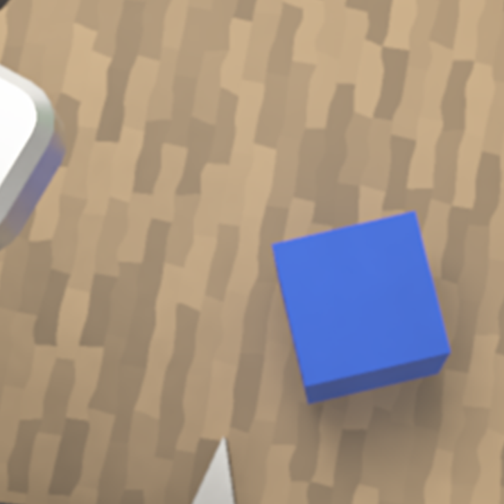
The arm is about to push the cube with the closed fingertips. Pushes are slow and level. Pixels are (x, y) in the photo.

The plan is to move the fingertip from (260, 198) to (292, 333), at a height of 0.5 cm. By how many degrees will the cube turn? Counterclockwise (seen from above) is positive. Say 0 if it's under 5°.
42
